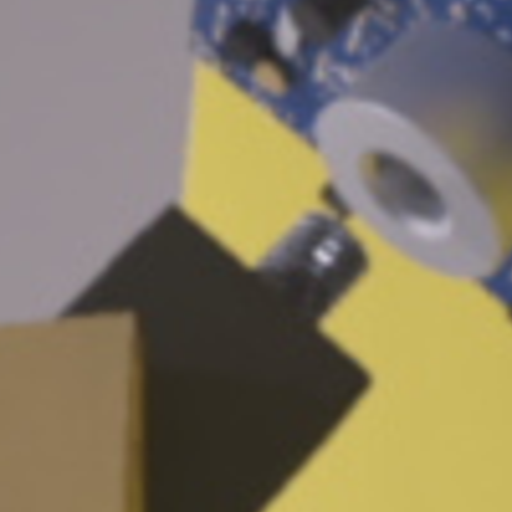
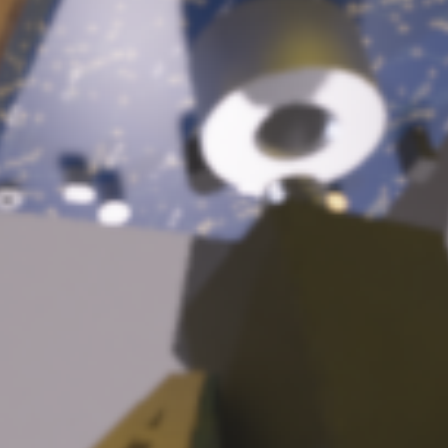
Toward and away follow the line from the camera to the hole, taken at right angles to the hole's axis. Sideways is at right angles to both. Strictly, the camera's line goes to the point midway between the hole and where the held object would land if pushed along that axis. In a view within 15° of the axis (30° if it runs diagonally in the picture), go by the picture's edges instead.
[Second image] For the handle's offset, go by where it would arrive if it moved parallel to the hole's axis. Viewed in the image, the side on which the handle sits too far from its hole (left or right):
Left
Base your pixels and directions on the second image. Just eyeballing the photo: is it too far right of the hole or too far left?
It's too far left.
